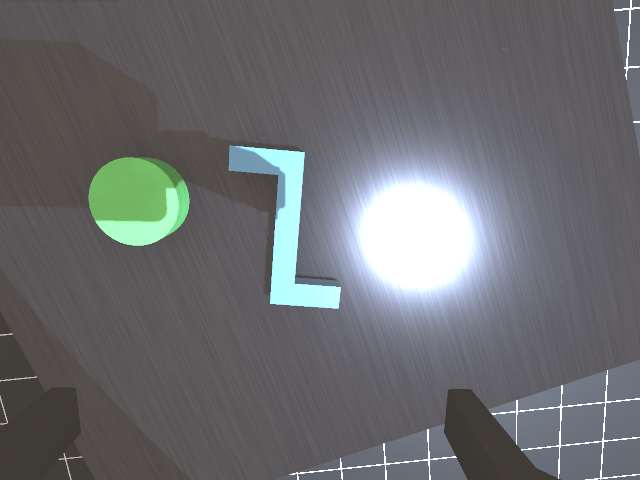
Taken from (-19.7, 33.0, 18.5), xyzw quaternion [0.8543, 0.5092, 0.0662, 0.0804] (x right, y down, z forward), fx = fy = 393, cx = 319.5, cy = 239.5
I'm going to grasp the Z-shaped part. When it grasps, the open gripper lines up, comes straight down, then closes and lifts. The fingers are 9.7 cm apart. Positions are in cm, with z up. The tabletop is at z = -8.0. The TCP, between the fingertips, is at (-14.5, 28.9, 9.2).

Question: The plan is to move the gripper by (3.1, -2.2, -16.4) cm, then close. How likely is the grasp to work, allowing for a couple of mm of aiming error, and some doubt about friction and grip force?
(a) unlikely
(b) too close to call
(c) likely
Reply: a

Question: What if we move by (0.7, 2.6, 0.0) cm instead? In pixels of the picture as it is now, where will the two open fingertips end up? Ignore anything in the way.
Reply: (177, 386) and (543, 388)

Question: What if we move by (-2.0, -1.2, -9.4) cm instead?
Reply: (143, 269) and (341, 272)

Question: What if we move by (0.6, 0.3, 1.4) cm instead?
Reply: (68, 462) and (484, 460)

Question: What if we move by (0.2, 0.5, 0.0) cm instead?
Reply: (98, 406) and (465, 407)

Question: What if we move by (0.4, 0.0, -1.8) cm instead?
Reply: (121, 384) and (431, 385)

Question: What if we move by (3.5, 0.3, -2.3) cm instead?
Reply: (186, 445) and (473, 445)

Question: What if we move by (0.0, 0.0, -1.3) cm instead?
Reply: (103, 383) and (431, 384)

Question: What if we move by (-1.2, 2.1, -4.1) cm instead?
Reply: (174, 285) and (445, 289)
